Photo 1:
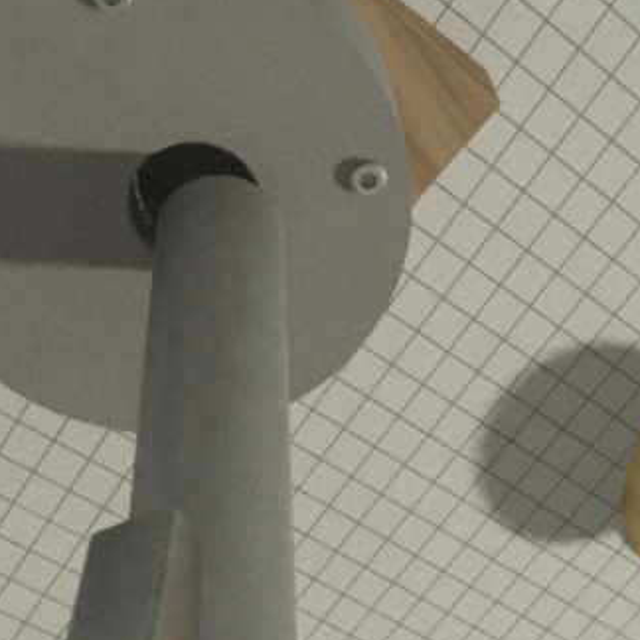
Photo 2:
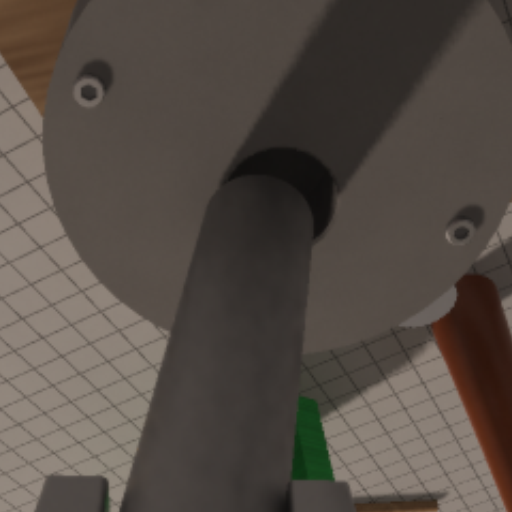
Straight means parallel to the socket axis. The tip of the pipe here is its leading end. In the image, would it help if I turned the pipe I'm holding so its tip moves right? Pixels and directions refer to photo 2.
No
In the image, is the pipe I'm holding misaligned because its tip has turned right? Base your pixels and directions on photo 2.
Yes
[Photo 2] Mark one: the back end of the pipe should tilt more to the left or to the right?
right
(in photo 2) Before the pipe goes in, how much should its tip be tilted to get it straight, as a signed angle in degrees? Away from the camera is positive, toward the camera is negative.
-3°
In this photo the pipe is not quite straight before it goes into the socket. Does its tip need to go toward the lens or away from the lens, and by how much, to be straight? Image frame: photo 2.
Toward the lens, 3°
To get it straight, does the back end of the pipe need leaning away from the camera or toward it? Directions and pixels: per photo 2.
Away from the camera
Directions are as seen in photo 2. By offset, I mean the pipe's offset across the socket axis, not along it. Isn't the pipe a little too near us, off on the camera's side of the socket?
No
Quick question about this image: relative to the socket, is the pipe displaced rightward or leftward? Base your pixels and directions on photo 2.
It's displaced leftward.
